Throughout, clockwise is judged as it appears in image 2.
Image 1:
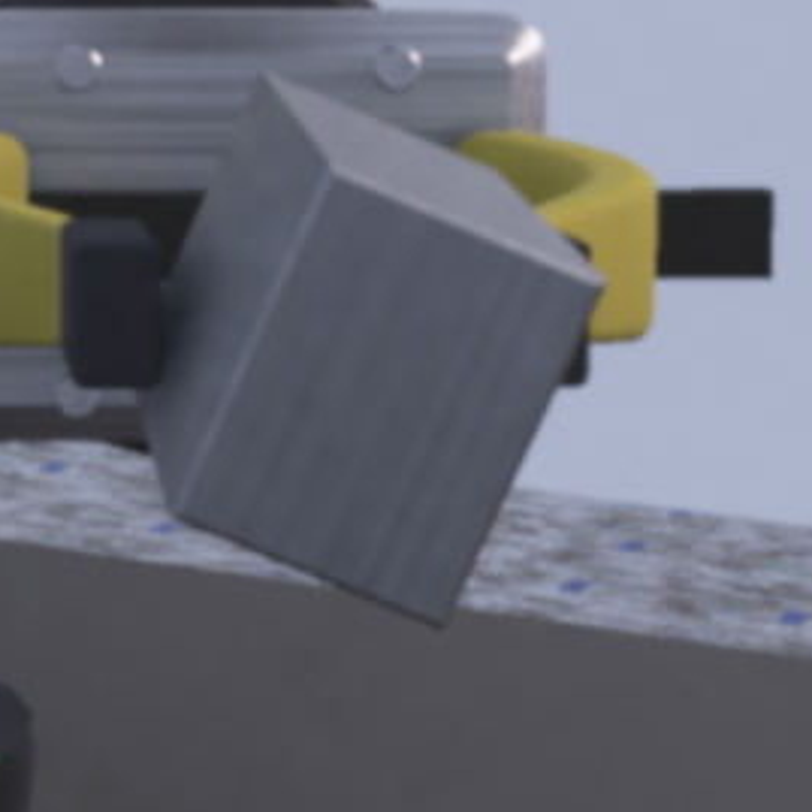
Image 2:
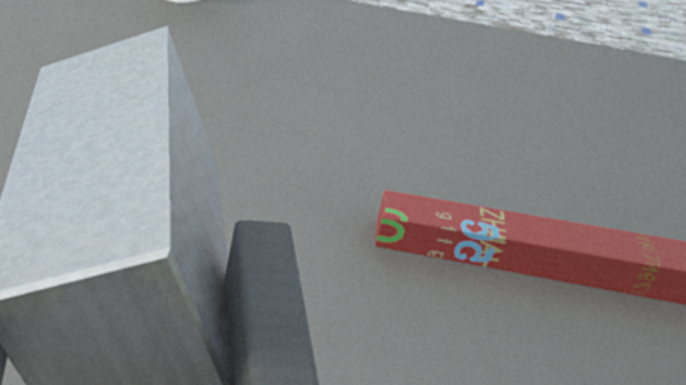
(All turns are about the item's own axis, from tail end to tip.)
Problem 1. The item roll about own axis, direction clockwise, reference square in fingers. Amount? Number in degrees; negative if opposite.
-23
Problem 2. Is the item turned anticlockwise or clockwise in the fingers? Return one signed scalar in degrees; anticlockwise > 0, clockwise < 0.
23
